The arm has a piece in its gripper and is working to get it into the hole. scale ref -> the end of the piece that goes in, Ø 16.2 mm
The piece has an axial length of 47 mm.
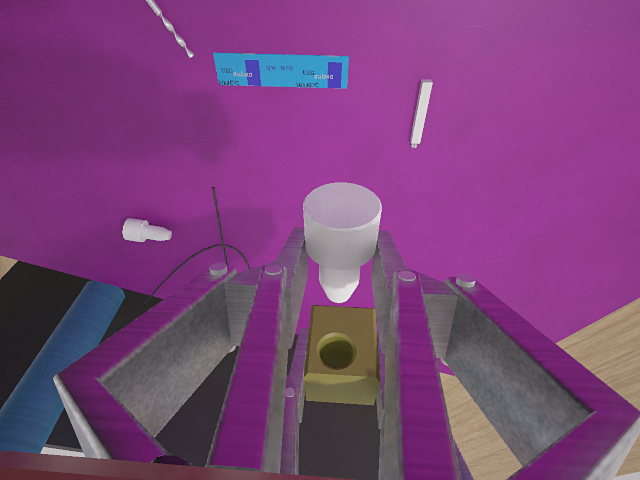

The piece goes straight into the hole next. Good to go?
Yes. It's lined up and straight, so push it straight in.
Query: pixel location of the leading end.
x=338, y=292
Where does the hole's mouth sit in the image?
x=336, y=350
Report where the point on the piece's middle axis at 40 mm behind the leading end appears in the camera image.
x=341, y=220
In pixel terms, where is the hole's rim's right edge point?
x=353, y=351
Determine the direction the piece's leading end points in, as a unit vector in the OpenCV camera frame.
[0.01, 0.73, 0.69]
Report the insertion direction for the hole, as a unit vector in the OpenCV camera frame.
[0.01, 0.72, 0.69]
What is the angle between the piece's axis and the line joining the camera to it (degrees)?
38°
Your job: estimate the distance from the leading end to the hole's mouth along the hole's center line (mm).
50.4 mm
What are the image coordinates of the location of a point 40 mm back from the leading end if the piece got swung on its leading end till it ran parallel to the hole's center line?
x=341, y=221
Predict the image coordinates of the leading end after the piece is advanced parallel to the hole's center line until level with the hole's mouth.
x=336, y=351
